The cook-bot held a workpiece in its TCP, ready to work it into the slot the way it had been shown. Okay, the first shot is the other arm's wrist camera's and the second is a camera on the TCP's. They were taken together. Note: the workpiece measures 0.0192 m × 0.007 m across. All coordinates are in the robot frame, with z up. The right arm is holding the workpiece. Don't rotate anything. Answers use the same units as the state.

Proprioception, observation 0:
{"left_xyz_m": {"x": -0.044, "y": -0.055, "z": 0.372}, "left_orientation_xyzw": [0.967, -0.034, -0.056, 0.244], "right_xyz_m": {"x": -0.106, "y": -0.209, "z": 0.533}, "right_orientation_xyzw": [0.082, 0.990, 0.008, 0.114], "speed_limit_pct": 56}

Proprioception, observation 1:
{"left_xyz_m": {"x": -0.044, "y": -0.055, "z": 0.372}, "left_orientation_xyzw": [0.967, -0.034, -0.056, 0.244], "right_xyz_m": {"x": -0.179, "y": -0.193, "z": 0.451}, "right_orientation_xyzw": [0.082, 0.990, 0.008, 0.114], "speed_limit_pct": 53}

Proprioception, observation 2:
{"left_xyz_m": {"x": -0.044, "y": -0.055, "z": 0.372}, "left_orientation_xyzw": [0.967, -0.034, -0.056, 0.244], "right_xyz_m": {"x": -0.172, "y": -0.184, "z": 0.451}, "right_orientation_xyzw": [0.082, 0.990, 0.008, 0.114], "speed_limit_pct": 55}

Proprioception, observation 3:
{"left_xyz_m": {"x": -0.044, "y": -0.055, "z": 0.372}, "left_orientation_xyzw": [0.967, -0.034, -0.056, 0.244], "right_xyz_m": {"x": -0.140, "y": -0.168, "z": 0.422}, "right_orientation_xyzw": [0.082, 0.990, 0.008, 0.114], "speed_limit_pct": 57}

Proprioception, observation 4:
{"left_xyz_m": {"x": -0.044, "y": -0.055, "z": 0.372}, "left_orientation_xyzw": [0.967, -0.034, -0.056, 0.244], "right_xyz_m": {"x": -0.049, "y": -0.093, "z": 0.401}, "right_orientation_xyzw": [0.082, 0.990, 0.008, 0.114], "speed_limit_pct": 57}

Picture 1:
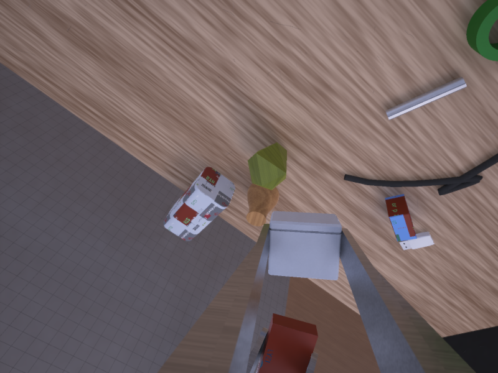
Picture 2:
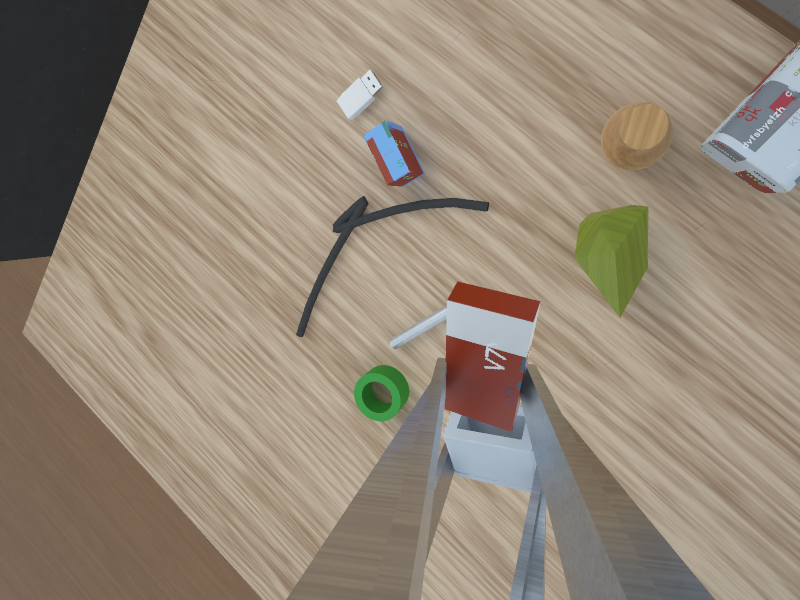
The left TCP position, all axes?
{"x": -0.044, "y": -0.055, "z": 0.372}
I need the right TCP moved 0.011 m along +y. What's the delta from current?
{"x": 0.000, "y": 0.011, "z": 0.000}
